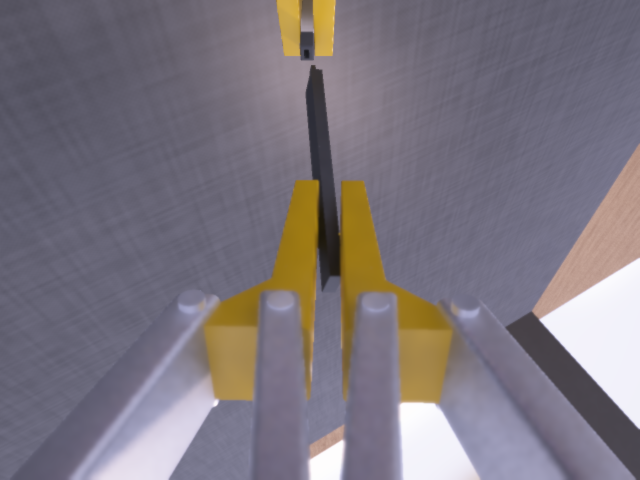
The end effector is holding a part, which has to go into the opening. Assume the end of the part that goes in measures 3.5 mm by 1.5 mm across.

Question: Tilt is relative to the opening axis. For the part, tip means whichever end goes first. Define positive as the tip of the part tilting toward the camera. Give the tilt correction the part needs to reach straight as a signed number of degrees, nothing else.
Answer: 3

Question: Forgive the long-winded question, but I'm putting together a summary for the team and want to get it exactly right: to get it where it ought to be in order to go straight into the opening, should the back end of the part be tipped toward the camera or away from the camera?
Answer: Away

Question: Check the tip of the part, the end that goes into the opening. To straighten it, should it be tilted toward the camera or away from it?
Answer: Toward the camera

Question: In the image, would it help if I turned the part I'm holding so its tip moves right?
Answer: Yes

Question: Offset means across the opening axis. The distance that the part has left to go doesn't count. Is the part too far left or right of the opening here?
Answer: right
